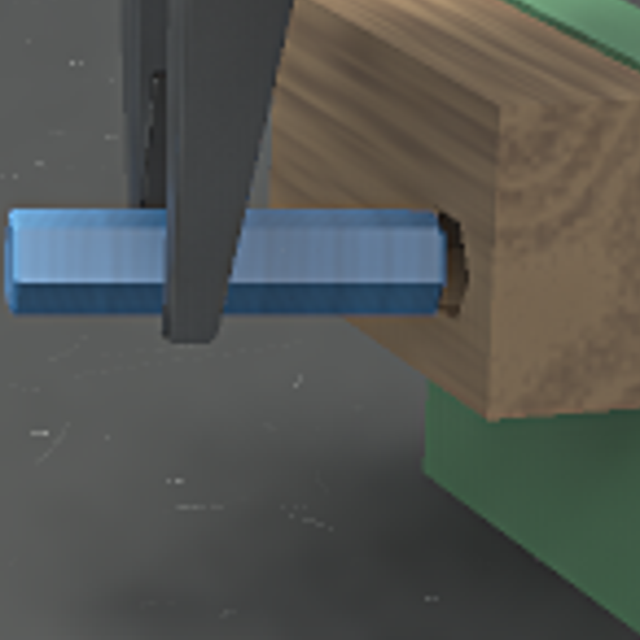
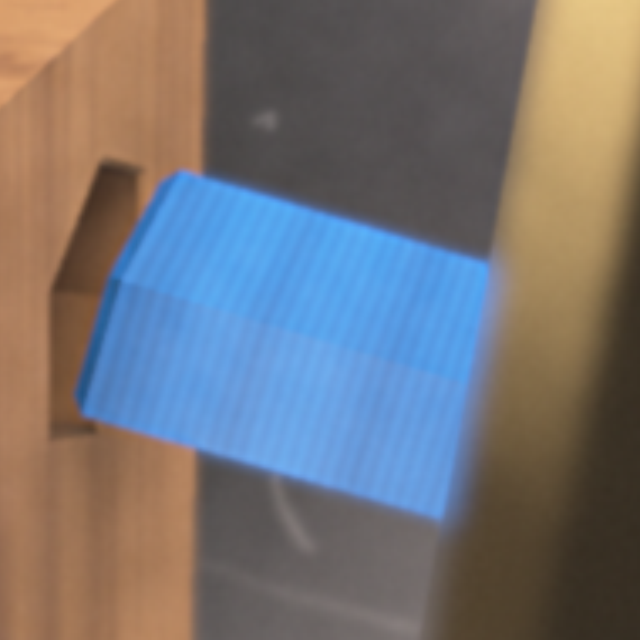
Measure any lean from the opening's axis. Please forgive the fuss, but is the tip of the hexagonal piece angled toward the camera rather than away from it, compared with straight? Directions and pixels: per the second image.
Yes
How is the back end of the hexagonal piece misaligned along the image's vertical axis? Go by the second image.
Tilted down
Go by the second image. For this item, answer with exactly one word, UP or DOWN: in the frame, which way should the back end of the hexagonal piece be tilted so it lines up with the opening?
UP
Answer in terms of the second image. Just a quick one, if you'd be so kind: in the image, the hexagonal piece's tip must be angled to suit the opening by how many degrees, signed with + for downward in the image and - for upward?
+11°
